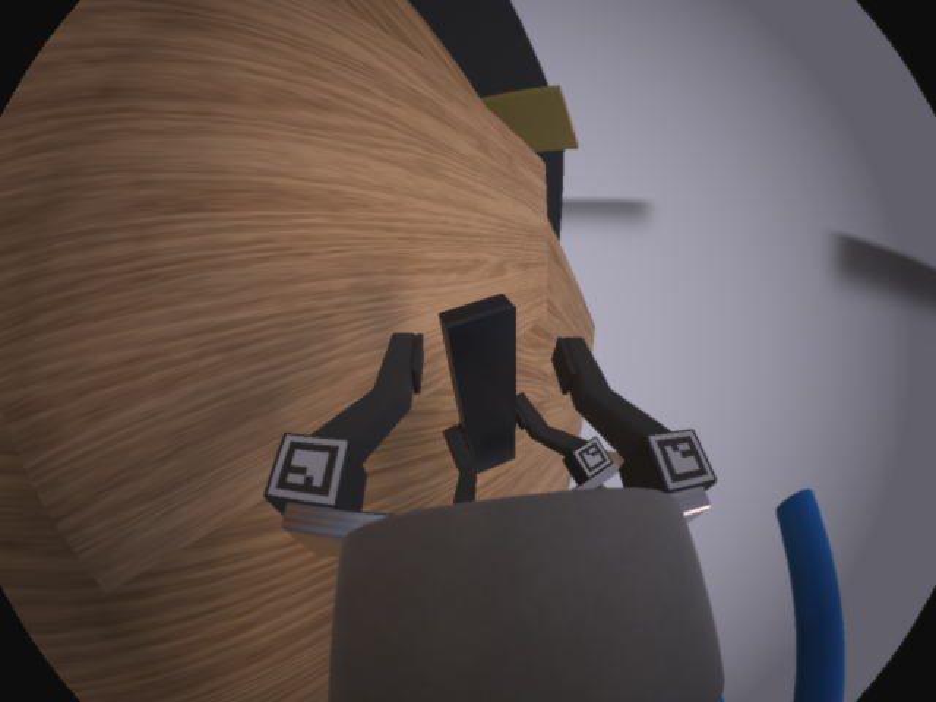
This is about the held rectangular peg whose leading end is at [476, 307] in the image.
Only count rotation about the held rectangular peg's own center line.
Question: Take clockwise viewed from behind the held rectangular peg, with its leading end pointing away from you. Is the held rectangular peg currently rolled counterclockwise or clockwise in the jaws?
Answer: Counterclockwise
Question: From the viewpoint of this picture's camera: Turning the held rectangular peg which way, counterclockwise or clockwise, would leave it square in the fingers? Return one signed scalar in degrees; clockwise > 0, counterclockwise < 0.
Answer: -5
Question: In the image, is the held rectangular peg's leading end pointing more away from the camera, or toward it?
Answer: Toward
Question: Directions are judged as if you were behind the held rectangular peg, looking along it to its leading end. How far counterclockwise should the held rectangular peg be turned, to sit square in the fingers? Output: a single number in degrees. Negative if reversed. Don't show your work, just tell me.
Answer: -5
